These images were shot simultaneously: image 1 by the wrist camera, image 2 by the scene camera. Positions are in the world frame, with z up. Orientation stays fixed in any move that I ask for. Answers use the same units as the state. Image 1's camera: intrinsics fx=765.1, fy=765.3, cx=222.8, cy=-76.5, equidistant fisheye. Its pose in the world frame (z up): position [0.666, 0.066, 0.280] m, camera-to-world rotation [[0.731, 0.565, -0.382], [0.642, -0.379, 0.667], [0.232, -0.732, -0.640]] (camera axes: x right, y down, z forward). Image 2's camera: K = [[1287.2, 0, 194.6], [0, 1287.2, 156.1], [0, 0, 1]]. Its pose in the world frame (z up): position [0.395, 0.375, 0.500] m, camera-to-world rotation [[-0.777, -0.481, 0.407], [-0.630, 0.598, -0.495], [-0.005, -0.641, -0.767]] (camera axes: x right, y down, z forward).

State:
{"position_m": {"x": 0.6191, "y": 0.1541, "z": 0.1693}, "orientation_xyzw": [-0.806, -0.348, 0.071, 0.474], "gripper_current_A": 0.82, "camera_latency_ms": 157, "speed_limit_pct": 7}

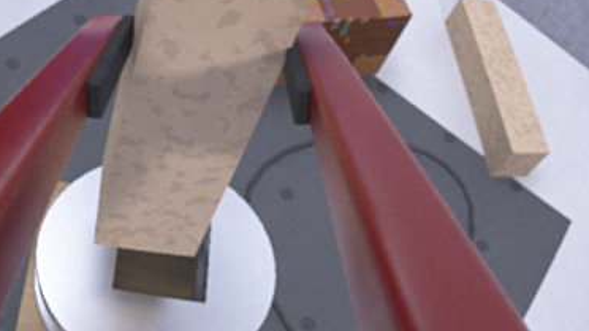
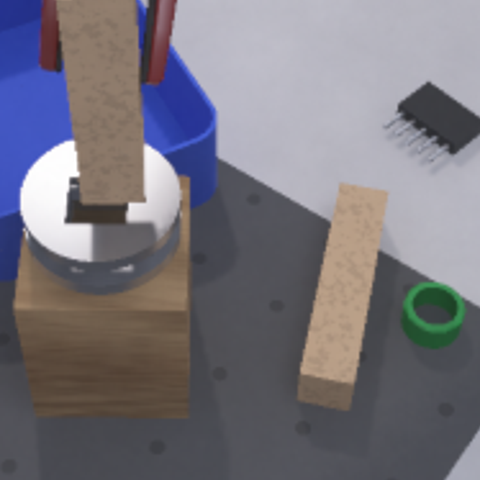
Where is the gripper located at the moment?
{"x": 0.6191, "y": 0.1541, "z": 0.1693}
